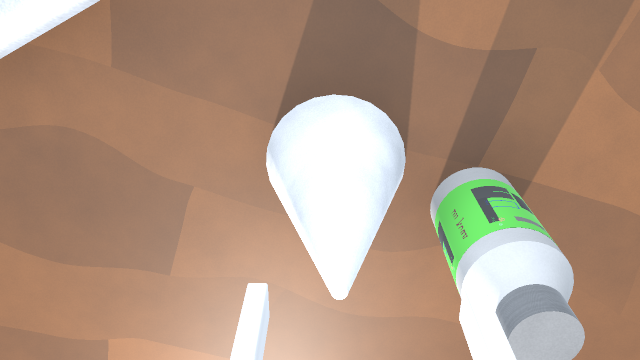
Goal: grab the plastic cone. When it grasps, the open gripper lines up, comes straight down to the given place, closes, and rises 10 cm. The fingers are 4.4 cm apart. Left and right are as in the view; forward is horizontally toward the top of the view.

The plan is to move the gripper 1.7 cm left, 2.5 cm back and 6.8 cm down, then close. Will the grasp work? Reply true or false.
false

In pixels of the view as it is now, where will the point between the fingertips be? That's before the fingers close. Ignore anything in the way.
[304, 239]

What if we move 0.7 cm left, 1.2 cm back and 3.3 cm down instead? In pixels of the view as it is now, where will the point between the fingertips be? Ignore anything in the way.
[333, 261]

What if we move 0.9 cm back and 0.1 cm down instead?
[362, 326]
